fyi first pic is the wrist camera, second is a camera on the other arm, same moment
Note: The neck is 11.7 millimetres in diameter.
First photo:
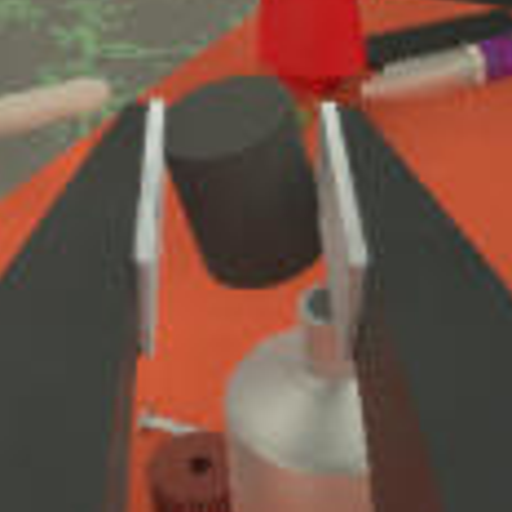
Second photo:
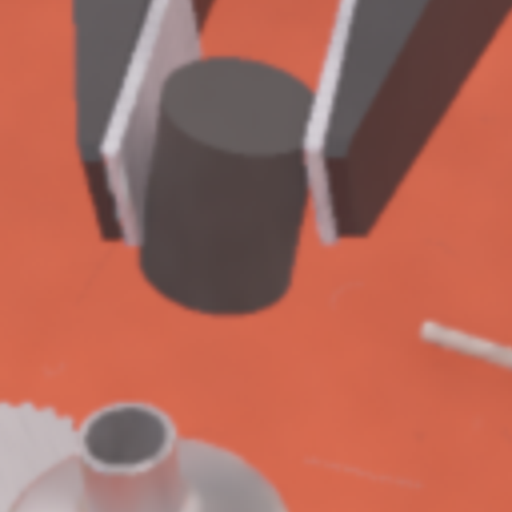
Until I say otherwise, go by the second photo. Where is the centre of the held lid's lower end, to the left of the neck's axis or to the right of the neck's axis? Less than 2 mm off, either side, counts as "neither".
Right

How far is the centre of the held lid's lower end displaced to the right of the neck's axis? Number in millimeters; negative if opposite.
12.7

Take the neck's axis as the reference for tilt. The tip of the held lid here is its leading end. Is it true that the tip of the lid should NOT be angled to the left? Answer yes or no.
yes

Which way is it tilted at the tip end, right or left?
left

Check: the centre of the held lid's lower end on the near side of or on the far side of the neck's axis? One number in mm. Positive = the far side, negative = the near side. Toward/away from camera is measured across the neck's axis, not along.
6.4

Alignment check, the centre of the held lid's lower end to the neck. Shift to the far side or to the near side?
Near side

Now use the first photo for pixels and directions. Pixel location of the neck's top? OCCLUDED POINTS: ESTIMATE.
(336, 303)

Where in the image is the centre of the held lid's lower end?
(266, 245)

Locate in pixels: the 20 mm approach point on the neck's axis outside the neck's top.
(335, 188)

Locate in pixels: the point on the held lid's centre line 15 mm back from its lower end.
(236, 156)

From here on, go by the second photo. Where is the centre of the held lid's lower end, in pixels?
(214, 267)

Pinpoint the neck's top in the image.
(125, 436)

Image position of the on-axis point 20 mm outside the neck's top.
(104, 305)

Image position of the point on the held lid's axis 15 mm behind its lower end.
(234, 155)

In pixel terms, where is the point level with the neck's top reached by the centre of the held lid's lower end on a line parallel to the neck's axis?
(227, 384)

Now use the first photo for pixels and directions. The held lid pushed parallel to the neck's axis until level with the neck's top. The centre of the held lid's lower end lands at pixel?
(271, 348)

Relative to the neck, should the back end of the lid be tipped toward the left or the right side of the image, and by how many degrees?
Toward the right side, 12 degrees
